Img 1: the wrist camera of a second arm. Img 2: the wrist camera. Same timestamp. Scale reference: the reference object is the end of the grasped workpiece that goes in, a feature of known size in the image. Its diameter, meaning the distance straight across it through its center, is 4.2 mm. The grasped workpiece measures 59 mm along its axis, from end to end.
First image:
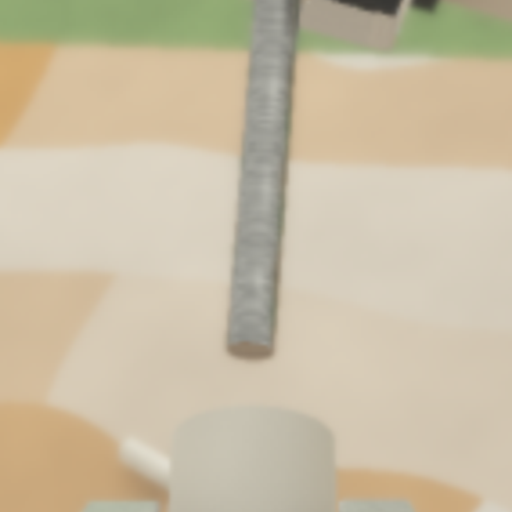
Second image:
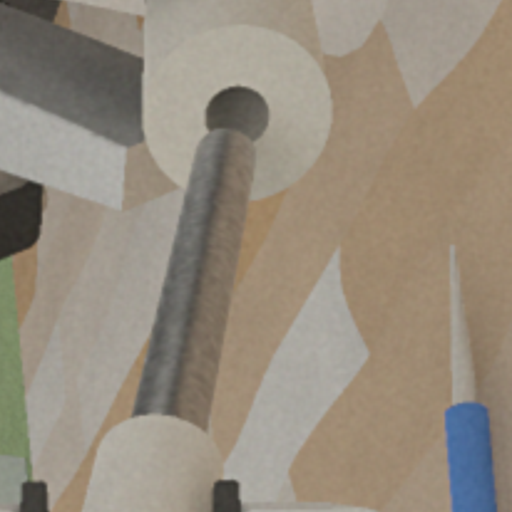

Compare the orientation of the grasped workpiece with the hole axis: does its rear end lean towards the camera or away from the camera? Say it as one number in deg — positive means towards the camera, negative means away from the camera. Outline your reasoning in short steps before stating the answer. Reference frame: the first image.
Tip at [249, 351]
30 mm back along its center line: [275, 28]
If it were straight, that would be at [253, 53]
The difference has a component of 28.1 px towards the camera
At about 7.53 px/mm, that's 28.1 / 7.53 = 3.7 mm
Its rear end leans asin(3.7 / 30) = 7° that way, so its tip points away from the camera
Answer: 7
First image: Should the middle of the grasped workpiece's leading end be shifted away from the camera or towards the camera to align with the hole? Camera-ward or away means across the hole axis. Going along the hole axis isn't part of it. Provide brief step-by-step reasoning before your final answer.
The first image: tip at [249, 351], hole at [253, 442]
The second image: tip at [225, 156], hole at [237, 116]
Let g be the gap along the axis, d the offset away from the first image's camera, and s the offset to the right in the first image
s ≈ -0.4 mm
In the first image it looks 7.4 mm out along the axis: 0.9 g - 0.43 d = 7.4
In the second image it looks -1.0 mm across the axis (right is positive): 0.99 d - 0.15 s = -1.0
Solving: g = 7.7 mm, d = -1.1 mm
Answer: away
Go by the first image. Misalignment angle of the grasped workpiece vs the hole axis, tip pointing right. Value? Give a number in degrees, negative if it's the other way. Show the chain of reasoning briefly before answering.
Tip at [249, 351]
30 mm back along its center line: [275, 28]
If it were straight, that would be at [253, 53]
The difference has a component of 21.2 px right
At about 11.33 px/mm, that's 21.2 / 11.33 = 1.9 mm
Its rear end leans asin(1.9 / 30) = 4° that way, so its tip points left
Answer: -4
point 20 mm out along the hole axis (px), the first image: [255, 229]
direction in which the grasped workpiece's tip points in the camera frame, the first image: [-0.06, 0.96, -0.27]
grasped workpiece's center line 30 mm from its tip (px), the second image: [170, 418]
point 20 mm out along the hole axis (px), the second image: [248, 247]
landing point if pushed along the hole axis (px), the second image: [222, 111]
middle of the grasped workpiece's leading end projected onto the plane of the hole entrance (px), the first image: [248, 436]
